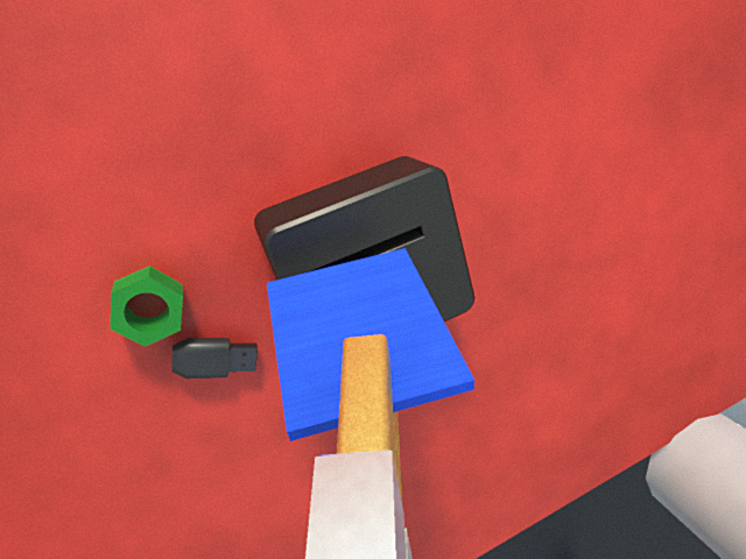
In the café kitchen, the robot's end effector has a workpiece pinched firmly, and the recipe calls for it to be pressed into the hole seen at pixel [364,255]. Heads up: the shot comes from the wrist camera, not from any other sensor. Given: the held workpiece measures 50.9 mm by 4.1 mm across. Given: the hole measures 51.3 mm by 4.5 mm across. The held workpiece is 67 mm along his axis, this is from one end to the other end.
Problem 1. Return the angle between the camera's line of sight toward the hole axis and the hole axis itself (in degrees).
25°
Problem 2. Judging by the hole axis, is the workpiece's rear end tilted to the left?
Yes
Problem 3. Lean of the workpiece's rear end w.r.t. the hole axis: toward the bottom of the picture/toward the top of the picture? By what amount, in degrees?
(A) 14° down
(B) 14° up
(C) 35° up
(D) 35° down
A
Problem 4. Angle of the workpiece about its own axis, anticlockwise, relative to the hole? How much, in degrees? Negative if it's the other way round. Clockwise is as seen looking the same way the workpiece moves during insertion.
-5
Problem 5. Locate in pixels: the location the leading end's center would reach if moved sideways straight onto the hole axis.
x=376, y=266
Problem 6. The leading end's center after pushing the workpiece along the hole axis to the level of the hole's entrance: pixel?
x=328, y=257
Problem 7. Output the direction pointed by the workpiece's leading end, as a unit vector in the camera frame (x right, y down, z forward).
[-0.23, -0.57, 0.79]
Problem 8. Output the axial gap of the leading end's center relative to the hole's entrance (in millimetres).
14.0 mm
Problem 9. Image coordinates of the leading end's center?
x=337, y=269
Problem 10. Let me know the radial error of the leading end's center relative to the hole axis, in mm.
14.7 mm
